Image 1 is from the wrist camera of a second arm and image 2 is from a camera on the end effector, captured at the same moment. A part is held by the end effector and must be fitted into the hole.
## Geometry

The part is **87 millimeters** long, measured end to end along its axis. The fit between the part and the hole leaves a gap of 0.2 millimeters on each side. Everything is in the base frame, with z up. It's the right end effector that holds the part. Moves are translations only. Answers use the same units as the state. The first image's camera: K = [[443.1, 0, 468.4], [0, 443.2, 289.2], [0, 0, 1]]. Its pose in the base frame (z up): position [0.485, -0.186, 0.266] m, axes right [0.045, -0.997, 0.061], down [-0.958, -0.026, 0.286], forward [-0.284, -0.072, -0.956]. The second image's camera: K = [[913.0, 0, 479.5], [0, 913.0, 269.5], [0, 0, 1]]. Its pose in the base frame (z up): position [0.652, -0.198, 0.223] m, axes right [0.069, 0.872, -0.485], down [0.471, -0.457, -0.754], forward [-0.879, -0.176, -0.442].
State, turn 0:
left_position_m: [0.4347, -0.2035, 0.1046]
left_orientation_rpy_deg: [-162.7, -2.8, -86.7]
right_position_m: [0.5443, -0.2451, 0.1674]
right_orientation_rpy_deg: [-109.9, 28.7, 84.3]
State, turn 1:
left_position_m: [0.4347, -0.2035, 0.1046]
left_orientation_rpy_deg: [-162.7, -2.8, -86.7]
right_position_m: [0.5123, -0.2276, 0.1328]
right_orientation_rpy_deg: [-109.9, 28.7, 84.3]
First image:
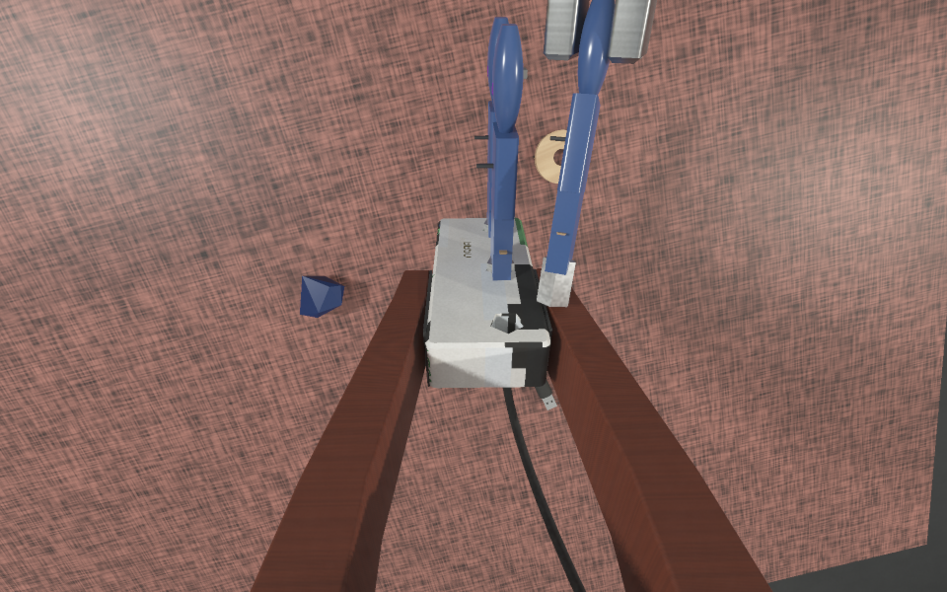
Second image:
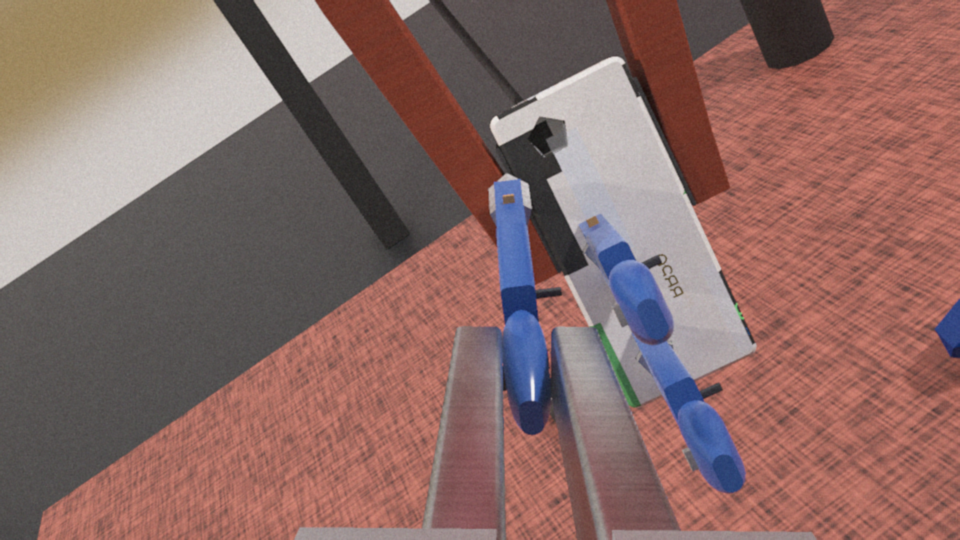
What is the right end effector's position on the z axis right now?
0.1328
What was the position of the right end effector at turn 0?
[0.5443, -0.2451, 0.1674]
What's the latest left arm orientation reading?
[-162.7, -2.8, -86.7]
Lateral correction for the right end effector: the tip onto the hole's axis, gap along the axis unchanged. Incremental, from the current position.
[-0.0032, 0.0152, 0.0065]
